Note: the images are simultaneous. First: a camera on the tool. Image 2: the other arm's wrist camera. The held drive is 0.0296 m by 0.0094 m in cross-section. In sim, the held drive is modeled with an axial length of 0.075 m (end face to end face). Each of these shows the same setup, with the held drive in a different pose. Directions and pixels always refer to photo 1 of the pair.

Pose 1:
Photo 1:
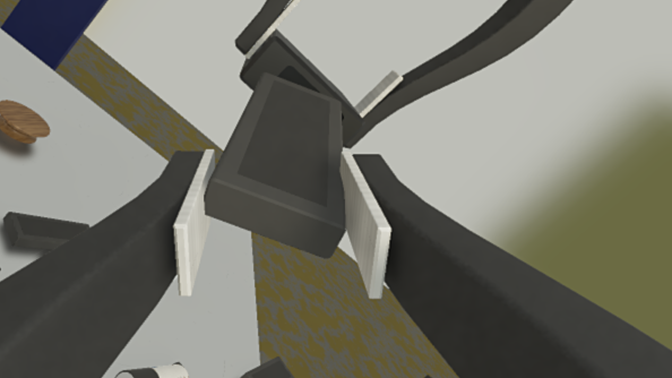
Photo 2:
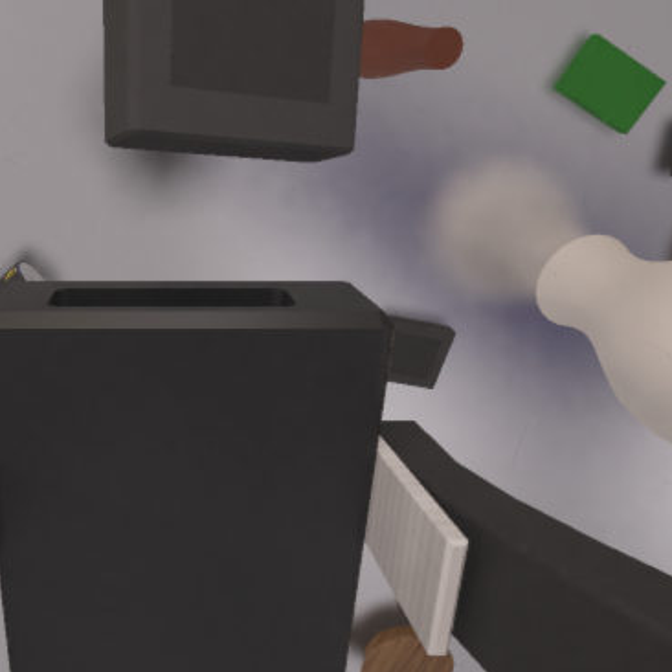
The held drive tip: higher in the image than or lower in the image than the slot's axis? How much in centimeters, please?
Higher, 0.5 cm
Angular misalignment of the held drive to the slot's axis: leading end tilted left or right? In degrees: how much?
Right, 7°
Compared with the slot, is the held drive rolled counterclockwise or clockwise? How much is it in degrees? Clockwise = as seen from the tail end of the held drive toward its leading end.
Counterclockwise, 23°
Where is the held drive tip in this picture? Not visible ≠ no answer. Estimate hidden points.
(298, 98)
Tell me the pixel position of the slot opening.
(308, 101)

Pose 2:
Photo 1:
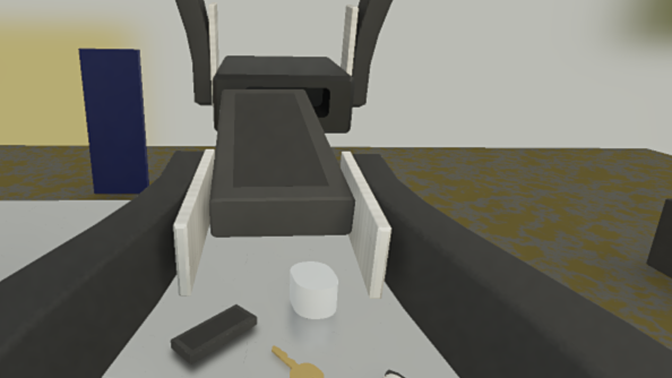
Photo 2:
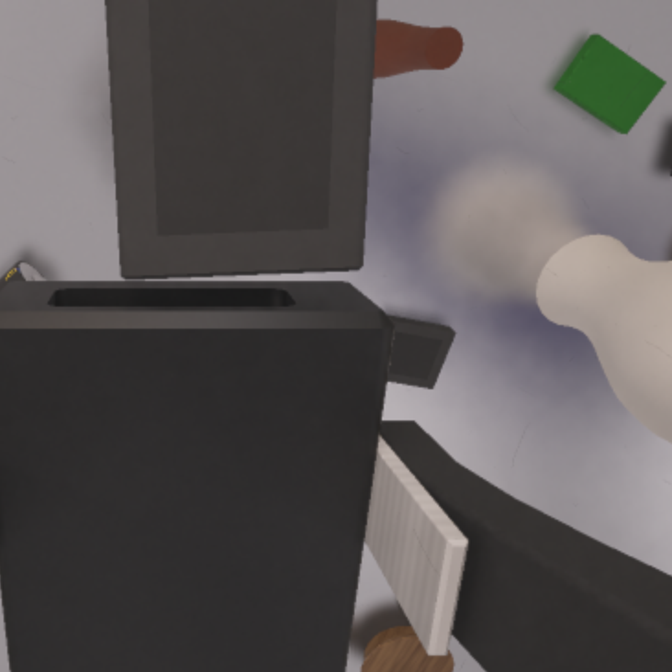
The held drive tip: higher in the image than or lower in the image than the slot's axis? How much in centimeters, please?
Higher, 0.1 cm
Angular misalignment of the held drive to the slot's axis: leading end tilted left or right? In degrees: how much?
Left, 2°
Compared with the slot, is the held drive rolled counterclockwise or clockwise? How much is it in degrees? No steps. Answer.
0°
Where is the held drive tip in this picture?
(263, 102)
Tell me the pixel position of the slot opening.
(287, 102)

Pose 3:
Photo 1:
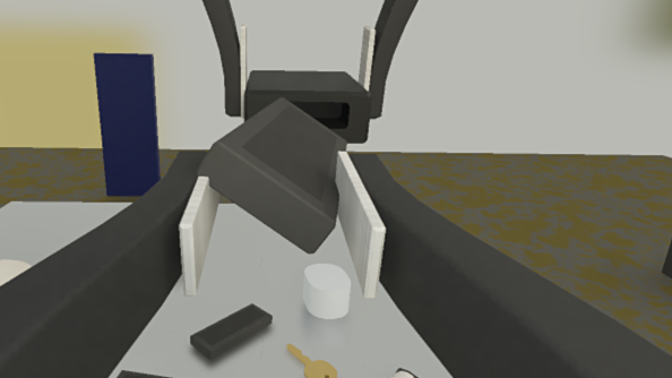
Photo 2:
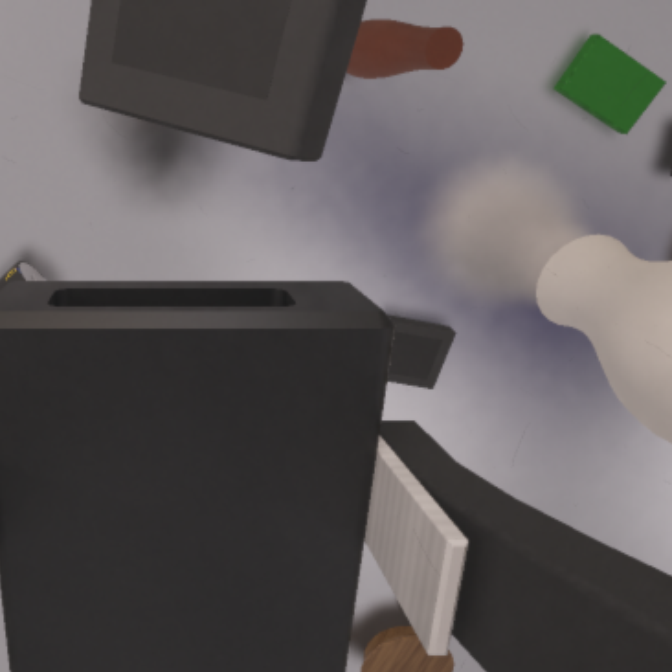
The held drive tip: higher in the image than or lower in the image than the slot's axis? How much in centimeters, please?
Lower, 0.1 cm
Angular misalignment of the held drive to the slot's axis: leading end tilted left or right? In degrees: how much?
Right, 11°
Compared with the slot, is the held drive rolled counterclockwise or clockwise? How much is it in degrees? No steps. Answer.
Clockwise, 31°
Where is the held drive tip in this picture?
(307, 129)
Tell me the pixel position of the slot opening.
(310, 115)

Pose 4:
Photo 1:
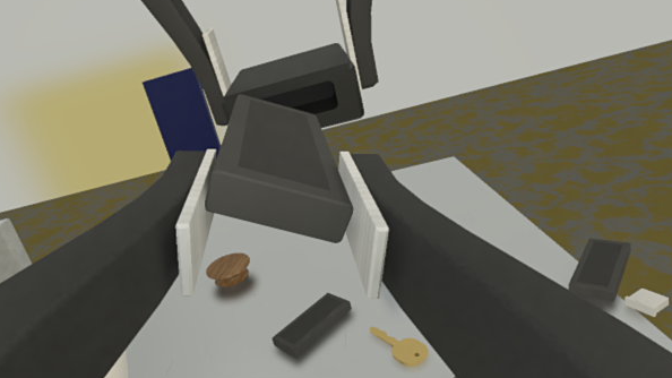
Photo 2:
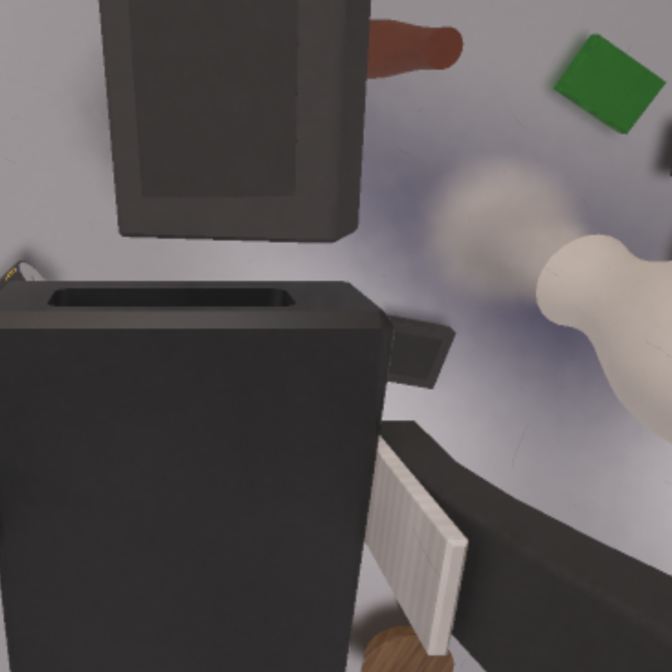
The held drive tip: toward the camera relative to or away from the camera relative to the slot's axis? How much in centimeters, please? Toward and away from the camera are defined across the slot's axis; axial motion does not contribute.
Away, 0.3 cm
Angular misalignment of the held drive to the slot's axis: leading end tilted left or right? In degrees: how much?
Left, 3°
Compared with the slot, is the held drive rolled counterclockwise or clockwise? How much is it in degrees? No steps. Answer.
Clockwise, 32°
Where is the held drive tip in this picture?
(274, 116)
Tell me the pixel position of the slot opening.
(294, 104)

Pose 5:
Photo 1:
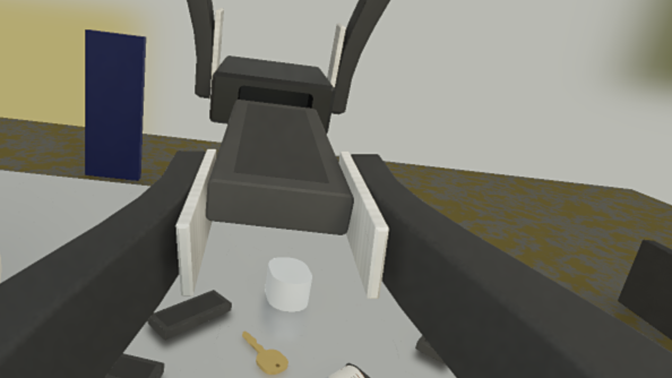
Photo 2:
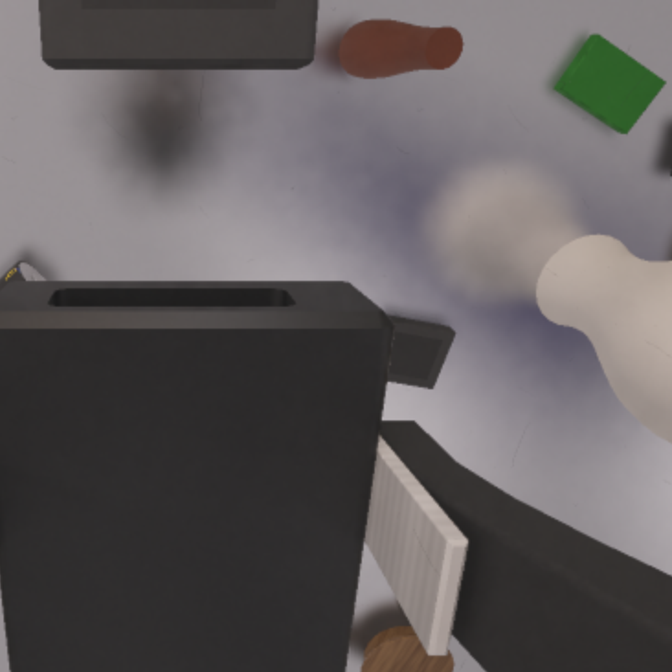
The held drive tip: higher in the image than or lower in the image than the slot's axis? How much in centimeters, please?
Higher, 0.1 cm
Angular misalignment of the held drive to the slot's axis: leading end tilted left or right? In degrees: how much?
0°
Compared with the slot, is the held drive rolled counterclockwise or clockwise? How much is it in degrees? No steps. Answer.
0°
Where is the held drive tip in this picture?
(274, 116)
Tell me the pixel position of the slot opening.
(275, 102)

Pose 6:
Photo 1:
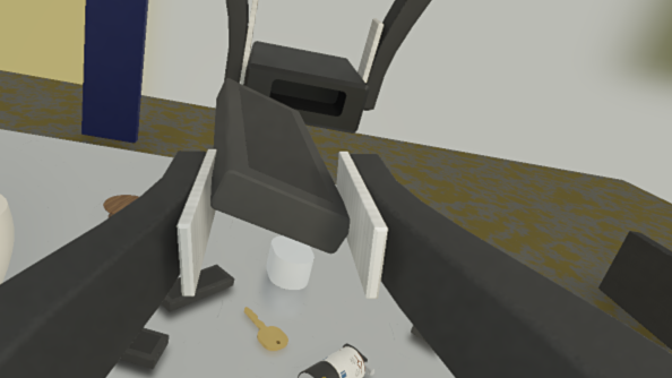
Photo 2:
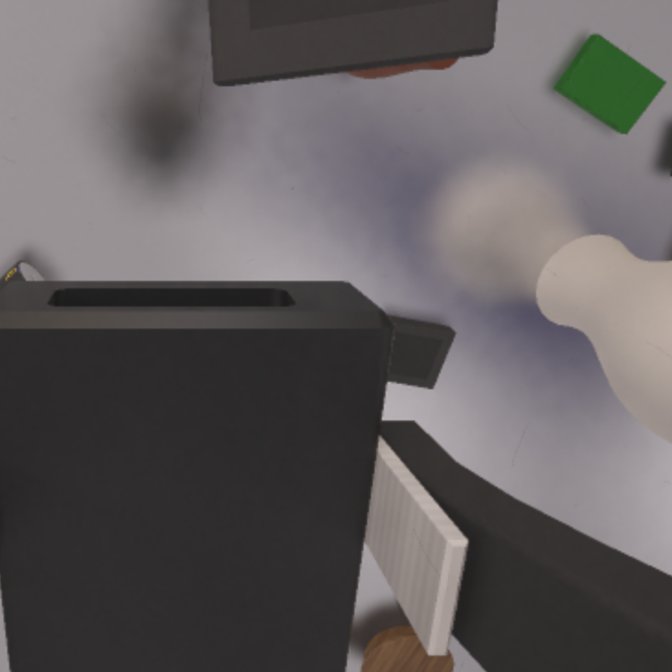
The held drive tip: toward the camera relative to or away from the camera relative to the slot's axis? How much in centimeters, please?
Toward, 0.6 cm
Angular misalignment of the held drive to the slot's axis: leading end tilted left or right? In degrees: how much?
Left, 6°
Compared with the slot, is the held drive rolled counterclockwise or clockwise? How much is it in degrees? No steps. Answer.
Clockwise, 17°
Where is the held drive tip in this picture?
(258, 106)
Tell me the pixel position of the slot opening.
(307, 98)
